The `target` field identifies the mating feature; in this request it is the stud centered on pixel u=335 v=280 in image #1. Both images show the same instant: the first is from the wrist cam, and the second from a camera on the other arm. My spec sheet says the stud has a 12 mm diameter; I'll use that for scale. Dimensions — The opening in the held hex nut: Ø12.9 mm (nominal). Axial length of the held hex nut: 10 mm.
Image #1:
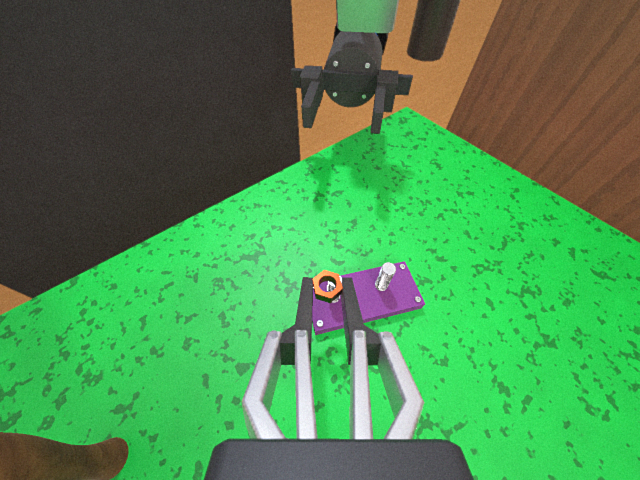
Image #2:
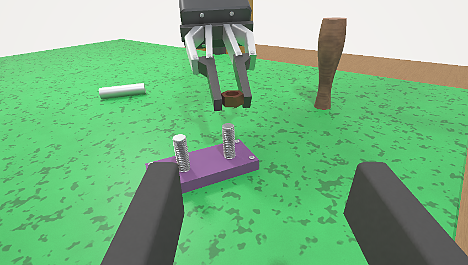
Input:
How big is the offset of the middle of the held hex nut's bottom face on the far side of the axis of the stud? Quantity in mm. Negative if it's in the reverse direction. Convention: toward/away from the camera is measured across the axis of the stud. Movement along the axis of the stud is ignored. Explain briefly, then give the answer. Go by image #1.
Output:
Image #1: bottom at (327, 289), stud at (335, 280)
Image #2: bottom at (232, 103), stud at (227, 125)
Let g be the gap along the axis, d the offset away from image #1's camera, and s the offset to the right in image #1
s ≈ -5.7 mm
In image #1 it looks -7.5 mm out along the axis: 0.44 g + 0.9 d + 0.03 s = -7.5
In image #2 it looks 21.0 mm out along the axis: 0.89 g - 0.45 d = 21.0
Solving: g = 15.6 mm, d = -15.8 mm
=> -15.8
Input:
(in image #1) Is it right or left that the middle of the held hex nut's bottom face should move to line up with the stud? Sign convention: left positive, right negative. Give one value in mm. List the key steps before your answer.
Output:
Bottom at (327, 289), stud at (335, 280)
Gap along the axis ≈ 15.5 mm
Pushed straight on, it lands at (326, 297)
Its miss has a component of 7.1 px left
Scale that way ≈ 1.26 px/mm
Offset = 7.1 / 1.26 = 5.6 mm
=> -5.6
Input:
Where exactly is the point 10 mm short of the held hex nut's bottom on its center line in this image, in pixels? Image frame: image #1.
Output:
(327, 283)
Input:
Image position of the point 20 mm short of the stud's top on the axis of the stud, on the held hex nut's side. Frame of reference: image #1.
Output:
(337, 268)
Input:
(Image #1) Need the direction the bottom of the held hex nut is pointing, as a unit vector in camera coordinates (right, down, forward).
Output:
[-0.01, 0.56, 0.83]
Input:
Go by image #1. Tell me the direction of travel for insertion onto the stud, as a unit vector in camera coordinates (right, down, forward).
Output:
[-0.01, 0.56, 0.83]
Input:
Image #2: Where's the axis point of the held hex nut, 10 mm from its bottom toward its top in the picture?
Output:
(232, 93)
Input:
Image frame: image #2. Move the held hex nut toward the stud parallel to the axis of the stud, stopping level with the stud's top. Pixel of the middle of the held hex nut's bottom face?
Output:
(233, 118)
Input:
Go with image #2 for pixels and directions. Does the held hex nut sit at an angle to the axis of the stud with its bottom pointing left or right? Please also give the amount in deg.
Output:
0°
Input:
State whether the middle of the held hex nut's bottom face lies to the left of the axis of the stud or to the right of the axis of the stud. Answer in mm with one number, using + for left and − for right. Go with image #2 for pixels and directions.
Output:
-5.4
